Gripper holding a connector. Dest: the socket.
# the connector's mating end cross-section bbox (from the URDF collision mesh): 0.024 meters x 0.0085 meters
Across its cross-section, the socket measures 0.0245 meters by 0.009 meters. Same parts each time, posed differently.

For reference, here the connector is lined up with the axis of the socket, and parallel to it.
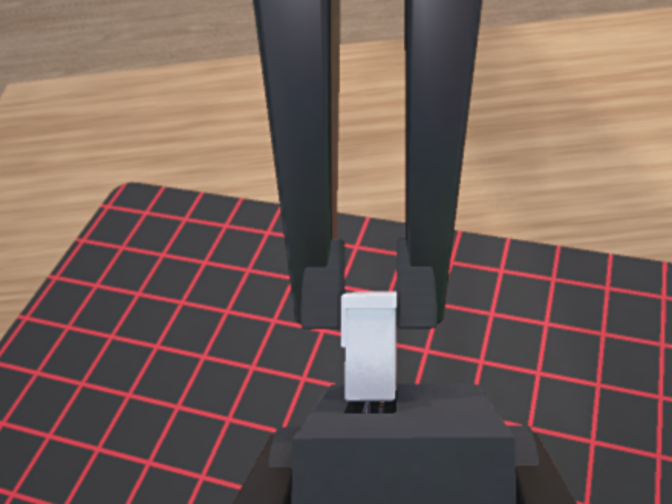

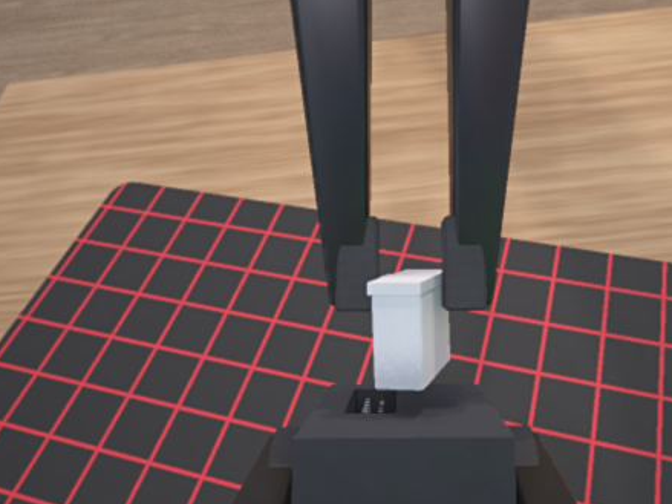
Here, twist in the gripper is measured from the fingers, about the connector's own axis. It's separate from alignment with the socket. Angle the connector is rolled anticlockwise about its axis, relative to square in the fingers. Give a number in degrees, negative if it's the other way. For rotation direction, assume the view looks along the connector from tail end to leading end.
-15
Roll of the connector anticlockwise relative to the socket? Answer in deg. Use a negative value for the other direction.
-15
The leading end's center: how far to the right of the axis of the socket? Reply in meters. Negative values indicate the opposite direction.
0.0079
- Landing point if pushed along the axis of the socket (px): (415, 405)
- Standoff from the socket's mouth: 0.0056 m

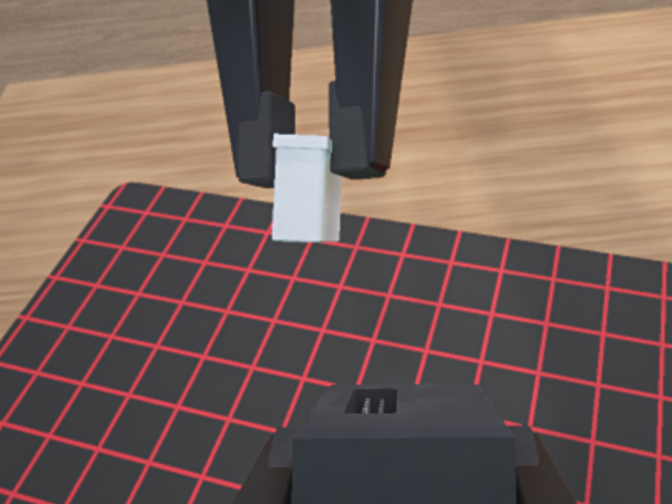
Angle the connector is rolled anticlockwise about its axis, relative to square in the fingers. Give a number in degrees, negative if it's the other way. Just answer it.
20
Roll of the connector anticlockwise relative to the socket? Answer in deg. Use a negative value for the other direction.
-2
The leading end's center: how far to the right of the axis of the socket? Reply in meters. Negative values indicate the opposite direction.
-0.0122
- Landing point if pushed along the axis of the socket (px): (306, 404)
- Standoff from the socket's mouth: 0.0298 m

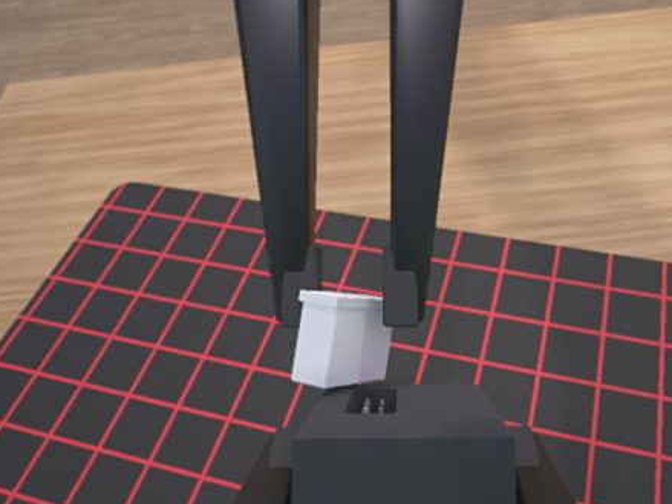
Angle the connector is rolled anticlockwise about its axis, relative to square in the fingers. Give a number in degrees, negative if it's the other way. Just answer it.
-28
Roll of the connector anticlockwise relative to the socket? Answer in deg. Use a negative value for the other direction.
-28
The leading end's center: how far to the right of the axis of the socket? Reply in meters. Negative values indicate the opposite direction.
-0.0064
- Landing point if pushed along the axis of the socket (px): (340, 386)
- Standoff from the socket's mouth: 0.0014 m

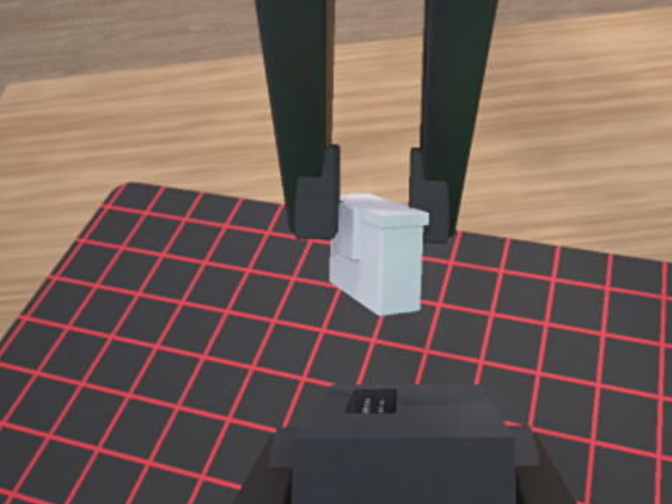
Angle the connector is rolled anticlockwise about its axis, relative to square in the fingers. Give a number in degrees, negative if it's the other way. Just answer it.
28
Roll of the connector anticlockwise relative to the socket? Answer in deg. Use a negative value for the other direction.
28
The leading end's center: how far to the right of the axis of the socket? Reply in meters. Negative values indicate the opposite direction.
-0.0002
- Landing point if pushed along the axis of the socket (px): (372, 399)
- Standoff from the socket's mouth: 0.0196 m

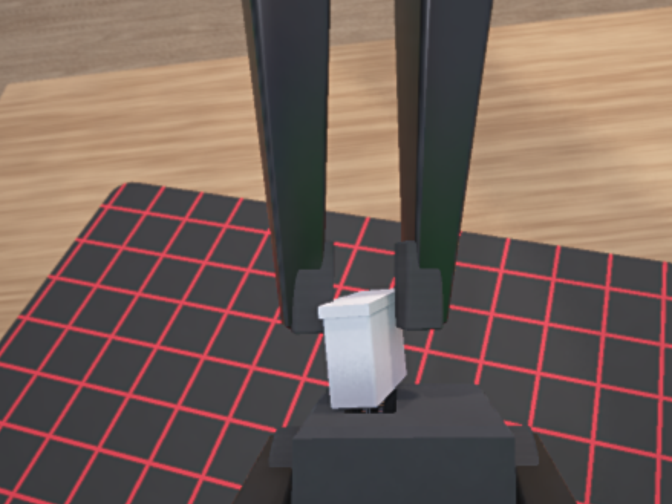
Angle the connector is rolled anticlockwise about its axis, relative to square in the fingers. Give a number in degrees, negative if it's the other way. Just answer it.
-28
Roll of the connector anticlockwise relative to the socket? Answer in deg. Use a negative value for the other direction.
-13
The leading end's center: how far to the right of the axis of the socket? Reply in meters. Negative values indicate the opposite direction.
-0.0002
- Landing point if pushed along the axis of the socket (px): (372, 400)
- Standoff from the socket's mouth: 0.0016 m

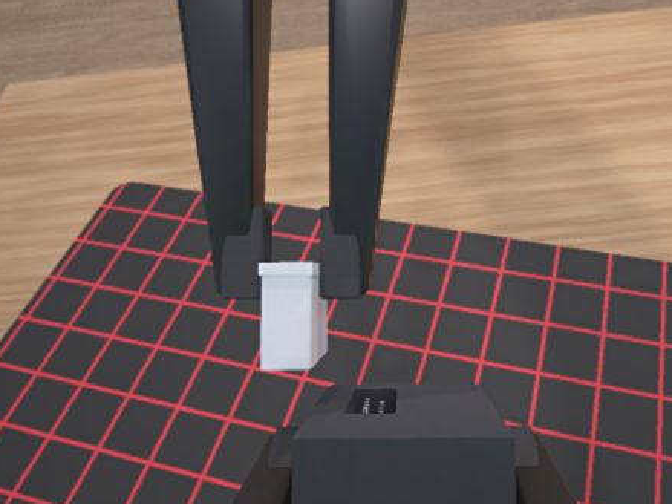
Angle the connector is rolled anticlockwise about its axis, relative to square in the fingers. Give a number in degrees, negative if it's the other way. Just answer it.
0
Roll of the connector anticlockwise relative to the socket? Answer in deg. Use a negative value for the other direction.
0
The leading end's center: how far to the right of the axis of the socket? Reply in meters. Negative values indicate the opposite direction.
-0.0142
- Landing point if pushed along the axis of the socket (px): (296, 403)
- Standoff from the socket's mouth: 0.0077 m

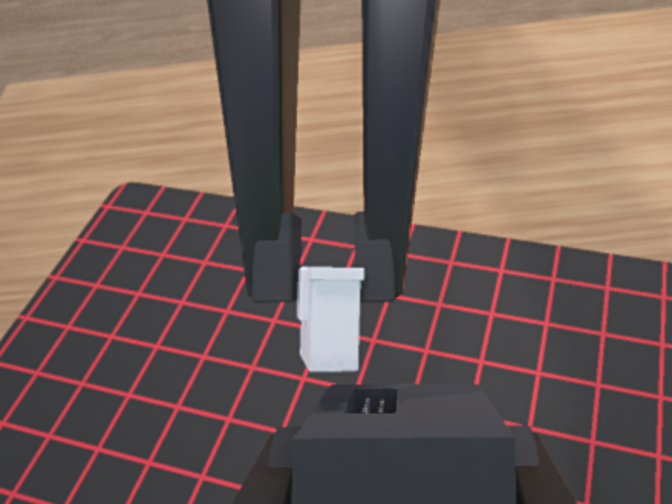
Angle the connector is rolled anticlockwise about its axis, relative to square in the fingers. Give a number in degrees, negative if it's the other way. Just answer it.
15
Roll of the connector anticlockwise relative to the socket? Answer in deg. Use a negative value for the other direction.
13
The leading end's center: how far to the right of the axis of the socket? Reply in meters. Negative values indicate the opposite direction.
-0.0088
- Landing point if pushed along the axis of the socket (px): (326, 400)
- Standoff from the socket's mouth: 0.0070 m
